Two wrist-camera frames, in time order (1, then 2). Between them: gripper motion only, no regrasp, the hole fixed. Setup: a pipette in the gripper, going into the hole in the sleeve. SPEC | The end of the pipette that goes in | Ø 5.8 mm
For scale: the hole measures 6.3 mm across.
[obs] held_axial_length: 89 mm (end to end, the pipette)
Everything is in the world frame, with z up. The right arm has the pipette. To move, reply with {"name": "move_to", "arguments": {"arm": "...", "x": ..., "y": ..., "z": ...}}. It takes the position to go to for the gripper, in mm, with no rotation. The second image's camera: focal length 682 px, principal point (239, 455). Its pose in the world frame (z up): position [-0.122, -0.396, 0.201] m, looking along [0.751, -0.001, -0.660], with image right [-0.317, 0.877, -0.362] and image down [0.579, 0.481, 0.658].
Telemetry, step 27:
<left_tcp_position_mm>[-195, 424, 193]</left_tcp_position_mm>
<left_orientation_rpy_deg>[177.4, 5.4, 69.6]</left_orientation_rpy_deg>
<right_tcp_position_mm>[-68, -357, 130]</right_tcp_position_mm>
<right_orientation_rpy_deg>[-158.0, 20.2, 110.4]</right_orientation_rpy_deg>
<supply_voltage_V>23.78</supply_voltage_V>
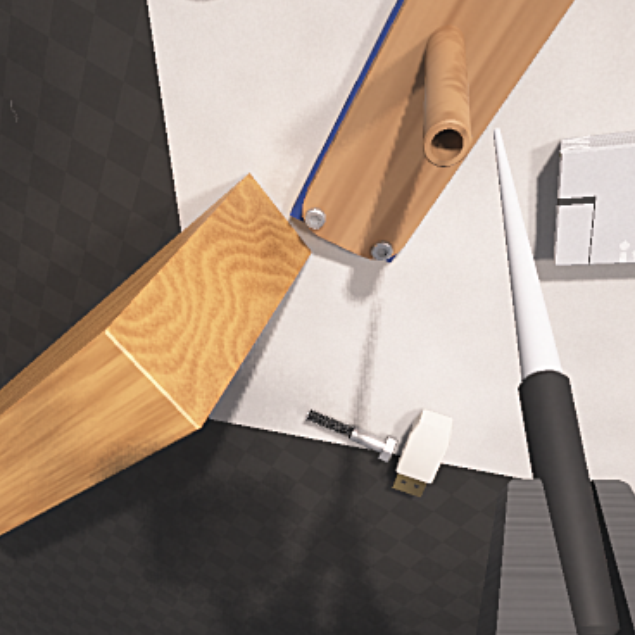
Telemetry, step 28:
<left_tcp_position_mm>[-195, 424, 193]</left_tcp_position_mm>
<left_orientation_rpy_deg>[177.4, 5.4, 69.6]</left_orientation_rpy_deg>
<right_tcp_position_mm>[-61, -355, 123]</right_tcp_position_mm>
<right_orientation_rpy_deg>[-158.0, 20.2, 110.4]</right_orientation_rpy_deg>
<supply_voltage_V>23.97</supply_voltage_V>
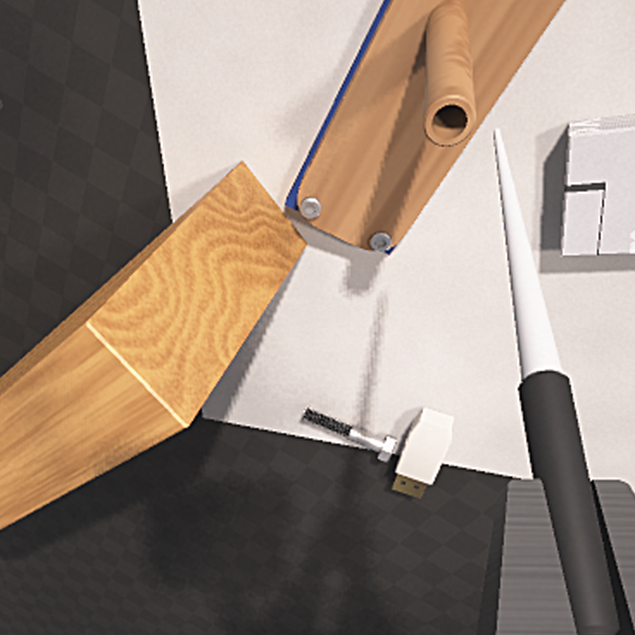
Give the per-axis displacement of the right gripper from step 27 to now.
[7, 2, -7]
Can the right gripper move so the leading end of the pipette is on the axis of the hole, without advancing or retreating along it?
{"name": "move_to", "arguments": {"arm": "right", "x": -58, "y": -363, "z": 124}}
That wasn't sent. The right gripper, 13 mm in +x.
{"name": "move_to", "arguments": {"arm": "right", "x": -48, "y": -355, "z": 123}}
